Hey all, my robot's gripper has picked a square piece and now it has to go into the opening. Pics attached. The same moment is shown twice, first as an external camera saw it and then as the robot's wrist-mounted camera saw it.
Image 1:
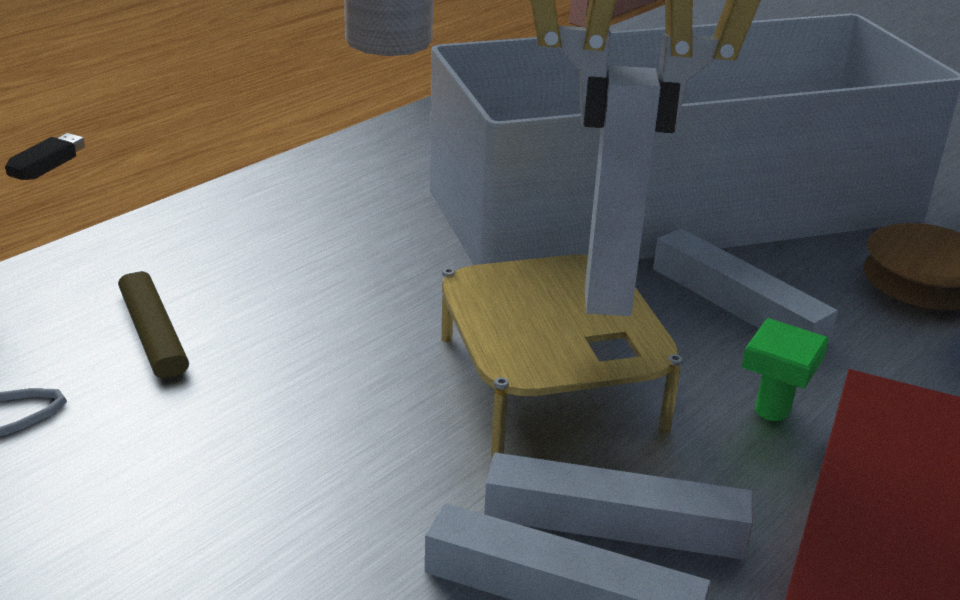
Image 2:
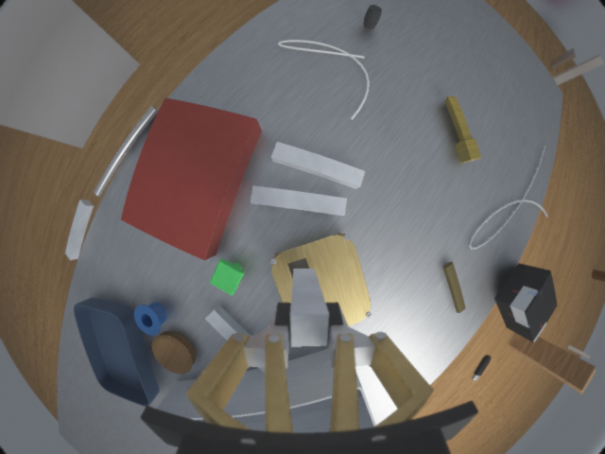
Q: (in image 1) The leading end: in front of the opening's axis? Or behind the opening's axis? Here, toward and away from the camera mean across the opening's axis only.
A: Behind
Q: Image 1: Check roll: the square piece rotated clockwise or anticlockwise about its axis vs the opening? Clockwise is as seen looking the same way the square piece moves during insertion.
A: Clockwise
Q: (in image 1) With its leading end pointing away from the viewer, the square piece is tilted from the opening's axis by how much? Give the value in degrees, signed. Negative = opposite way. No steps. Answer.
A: 0
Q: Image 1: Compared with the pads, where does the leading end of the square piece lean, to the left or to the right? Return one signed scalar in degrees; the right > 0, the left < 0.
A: +1
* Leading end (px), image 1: (607, 303)
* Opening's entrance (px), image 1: (612, 346)
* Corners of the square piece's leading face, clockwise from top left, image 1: (584, 290), (628, 292), (631, 316), (586, 314)
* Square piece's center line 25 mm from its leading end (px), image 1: (614, 246)
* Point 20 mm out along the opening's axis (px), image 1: (617, 303)
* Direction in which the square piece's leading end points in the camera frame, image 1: [-0.04, 0.84, 0.54]
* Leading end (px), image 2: (304, 278)
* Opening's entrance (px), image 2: (299, 269)
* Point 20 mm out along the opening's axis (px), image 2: (299, 275)
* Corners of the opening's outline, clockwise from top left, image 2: (287, 263), (305, 257), (311, 275), (293, 281)
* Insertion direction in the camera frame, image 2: [-0.02, -0.05, 1.00]
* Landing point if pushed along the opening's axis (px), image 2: (303, 273)
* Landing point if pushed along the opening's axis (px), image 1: (603, 341)
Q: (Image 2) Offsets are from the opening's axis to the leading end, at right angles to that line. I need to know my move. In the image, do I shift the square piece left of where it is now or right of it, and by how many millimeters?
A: Left of it, 3 mm
